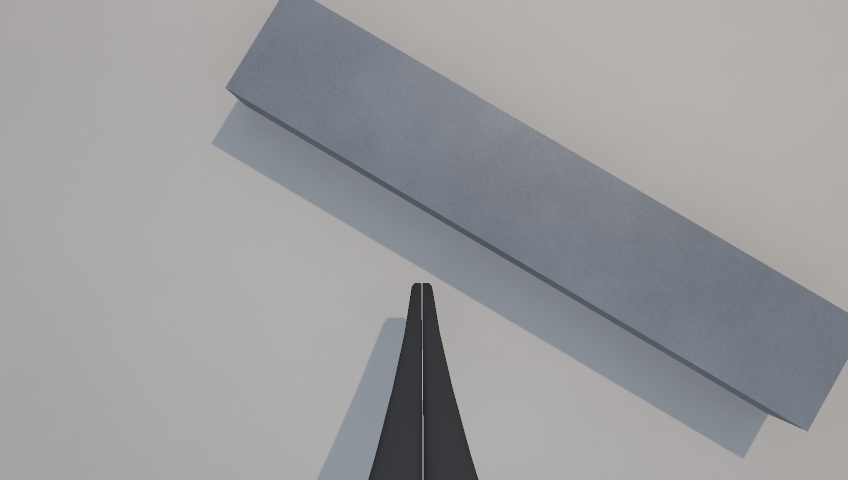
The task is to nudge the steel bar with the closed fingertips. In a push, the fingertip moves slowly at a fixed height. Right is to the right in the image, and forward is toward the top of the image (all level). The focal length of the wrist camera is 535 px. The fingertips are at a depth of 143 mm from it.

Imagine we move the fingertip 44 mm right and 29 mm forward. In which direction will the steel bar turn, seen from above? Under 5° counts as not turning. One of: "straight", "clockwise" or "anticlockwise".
straight

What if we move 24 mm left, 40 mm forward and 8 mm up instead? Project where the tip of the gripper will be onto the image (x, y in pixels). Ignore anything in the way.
(327, 136)

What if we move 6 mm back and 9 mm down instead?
(421, 311)
